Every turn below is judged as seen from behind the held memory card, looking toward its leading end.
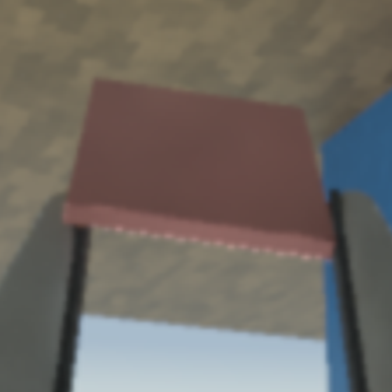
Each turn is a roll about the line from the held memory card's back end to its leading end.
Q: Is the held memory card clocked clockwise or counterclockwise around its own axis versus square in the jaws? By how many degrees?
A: clockwise, 9 deg
